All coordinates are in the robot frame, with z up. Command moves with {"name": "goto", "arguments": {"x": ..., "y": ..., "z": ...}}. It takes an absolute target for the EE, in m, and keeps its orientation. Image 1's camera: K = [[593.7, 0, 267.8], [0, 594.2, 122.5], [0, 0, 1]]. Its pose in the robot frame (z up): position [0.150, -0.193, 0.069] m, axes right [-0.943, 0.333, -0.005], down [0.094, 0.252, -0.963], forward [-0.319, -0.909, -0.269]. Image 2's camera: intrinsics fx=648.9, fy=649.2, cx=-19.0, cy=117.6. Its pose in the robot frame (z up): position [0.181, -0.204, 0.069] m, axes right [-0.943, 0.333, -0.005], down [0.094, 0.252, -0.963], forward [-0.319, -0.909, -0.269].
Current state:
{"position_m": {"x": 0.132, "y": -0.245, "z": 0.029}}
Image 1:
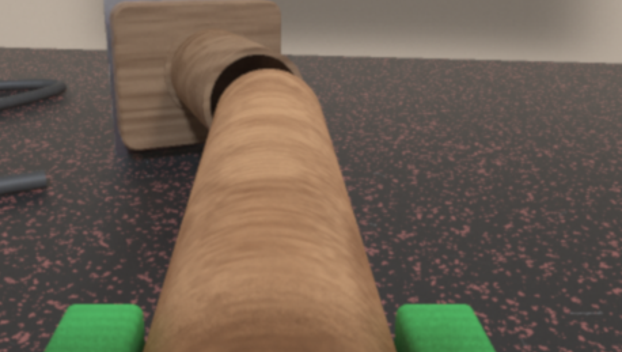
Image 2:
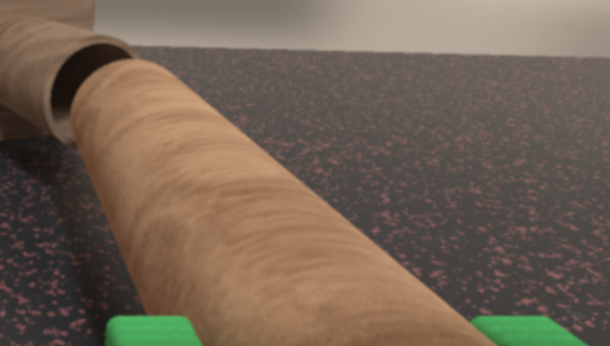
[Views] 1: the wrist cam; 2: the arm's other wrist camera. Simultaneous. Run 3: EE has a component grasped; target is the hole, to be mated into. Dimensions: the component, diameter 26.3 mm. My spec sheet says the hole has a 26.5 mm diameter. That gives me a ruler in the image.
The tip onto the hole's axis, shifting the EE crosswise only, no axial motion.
{"name": "goto", "arguments": {"x": 0.129, "y": -0.245, "z": 0.029}}

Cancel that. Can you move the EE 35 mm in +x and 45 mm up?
{"name": "goto", "arguments": {"x": 0.167, "y": -0.245, "z": 0.074}}
